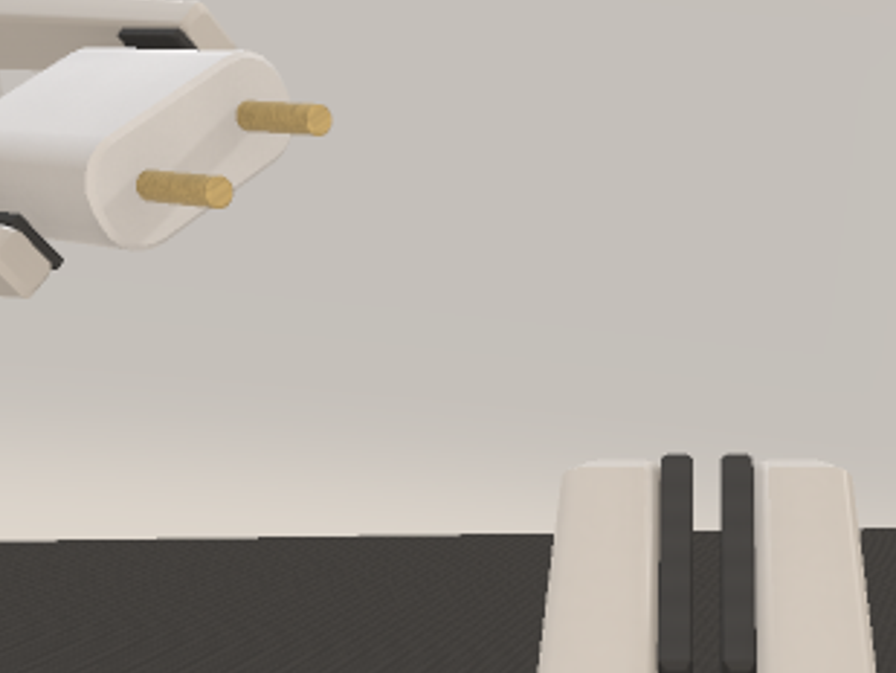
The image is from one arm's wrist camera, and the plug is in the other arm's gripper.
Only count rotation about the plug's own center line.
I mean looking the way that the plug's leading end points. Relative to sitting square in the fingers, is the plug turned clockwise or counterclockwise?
Counterclockwise
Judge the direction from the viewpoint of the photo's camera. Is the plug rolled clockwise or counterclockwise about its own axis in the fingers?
Clockwise
